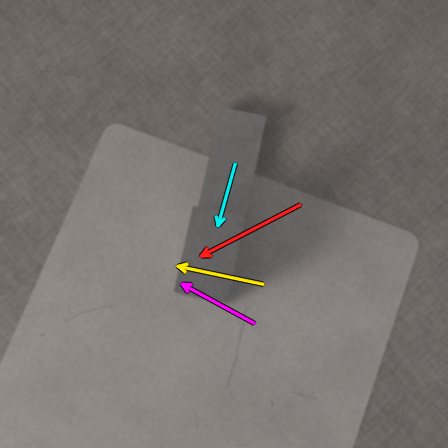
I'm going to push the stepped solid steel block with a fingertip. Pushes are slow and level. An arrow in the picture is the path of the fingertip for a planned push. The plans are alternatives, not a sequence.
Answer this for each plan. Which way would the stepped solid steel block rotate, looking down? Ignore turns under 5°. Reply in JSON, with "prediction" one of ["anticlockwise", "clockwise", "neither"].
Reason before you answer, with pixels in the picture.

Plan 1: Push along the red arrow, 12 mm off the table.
Center of mass: [216, 233]
Path: [299, 205] to [201, 255]
Looking along the push, its line passes 9 mm left of the center of mass.
Pushing on the left turns it clockwise.
Answer: {"prediction": "clockwise"}

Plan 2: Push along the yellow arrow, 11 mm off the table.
Center of mass: [216, 233]
Path: [263, 284] to [178, 266]
Looking along the push, its line passes 29 mm left of the center of mass.
Pushing on the left turns it clockwise.
Answer: {"prediction": "clockwise"}
